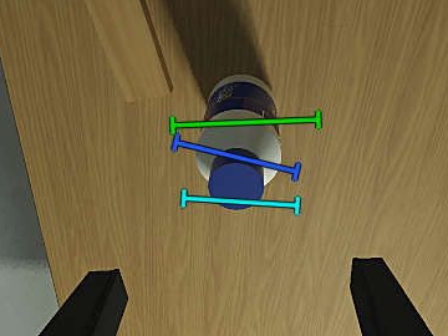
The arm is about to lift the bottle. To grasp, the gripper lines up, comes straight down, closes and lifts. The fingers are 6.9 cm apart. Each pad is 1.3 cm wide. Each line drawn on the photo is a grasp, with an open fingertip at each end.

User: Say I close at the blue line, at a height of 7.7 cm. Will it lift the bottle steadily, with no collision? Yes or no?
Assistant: Yes
